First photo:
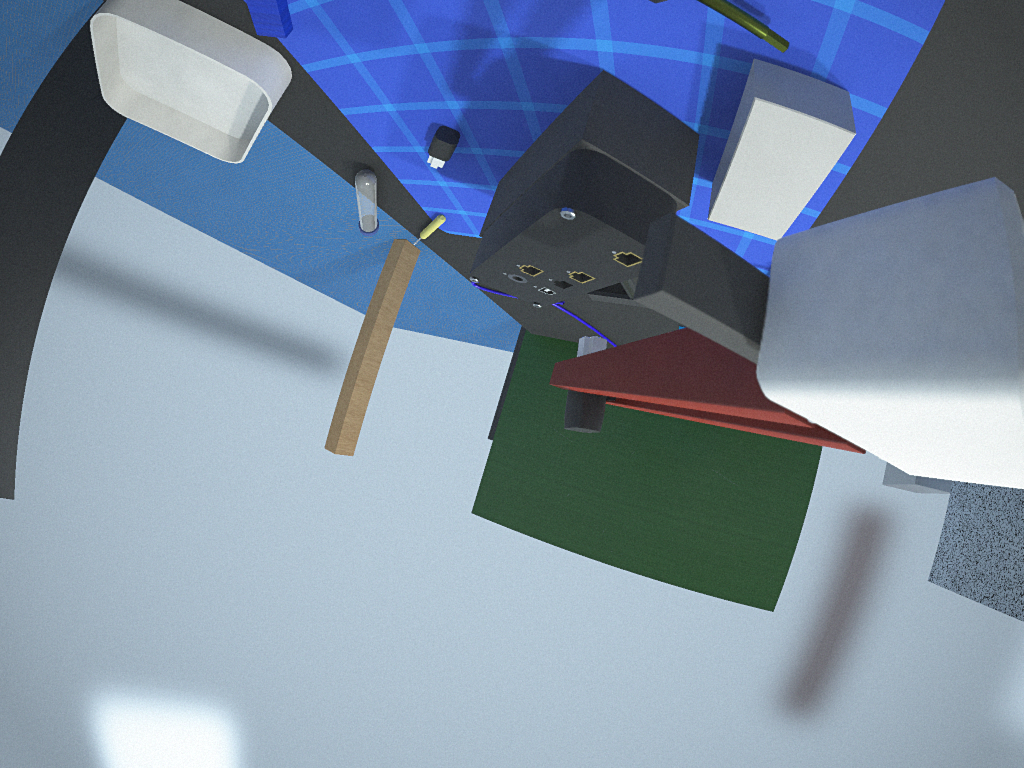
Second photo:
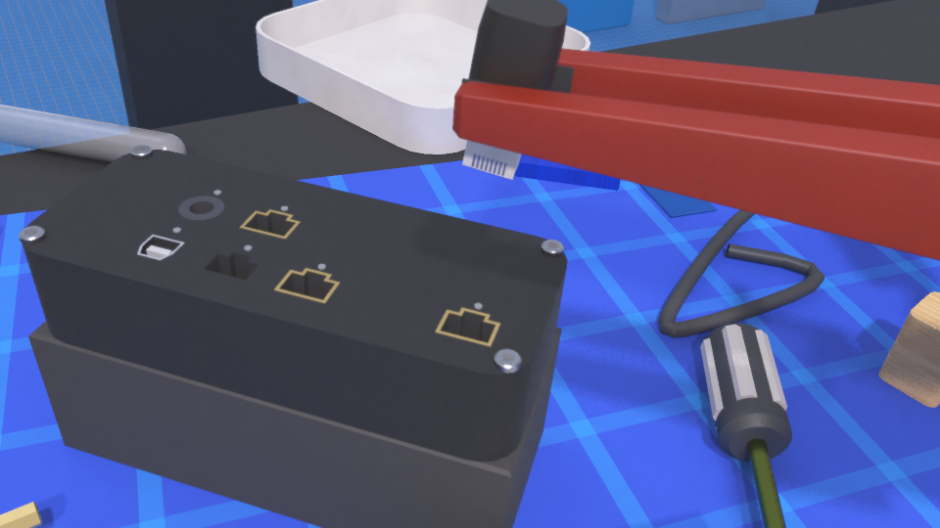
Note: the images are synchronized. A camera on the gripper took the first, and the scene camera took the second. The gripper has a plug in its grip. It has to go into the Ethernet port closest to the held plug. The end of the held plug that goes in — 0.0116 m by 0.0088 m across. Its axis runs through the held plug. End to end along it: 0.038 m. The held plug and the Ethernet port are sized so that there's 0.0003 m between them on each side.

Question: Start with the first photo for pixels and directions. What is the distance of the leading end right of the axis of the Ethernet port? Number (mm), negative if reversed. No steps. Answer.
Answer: -6.6
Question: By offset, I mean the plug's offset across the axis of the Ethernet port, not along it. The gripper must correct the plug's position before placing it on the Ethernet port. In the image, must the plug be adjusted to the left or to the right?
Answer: To the right
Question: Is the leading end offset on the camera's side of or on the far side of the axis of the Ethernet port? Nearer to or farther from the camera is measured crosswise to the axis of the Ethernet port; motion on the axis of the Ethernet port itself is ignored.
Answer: Camera's side
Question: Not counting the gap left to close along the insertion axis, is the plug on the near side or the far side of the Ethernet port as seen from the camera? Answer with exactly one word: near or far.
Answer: near
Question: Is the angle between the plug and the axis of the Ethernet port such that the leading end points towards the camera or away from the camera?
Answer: Away
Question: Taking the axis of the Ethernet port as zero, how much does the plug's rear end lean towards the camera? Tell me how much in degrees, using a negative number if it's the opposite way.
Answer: 4
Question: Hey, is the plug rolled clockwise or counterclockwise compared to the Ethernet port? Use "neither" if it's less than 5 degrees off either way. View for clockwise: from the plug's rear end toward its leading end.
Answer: neither
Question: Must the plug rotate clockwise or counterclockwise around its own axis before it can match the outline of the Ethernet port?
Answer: Clockwise
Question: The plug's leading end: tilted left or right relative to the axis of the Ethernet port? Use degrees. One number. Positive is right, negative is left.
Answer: -8
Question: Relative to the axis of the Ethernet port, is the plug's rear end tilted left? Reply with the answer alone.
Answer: No
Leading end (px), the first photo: [593, 340]
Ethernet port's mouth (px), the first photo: [629, 259]
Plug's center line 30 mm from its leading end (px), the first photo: [584, 409]
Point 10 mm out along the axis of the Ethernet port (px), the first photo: [624, 279]
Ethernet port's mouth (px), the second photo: [468, 327]
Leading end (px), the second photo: [490, 164]
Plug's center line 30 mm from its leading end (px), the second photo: [518, 45]
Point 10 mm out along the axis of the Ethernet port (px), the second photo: [471, 296]
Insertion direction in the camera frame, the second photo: [-0.07, 0.80, 0.60]
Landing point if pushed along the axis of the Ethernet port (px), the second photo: [476, 309]
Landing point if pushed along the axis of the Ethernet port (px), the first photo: [616, 252]
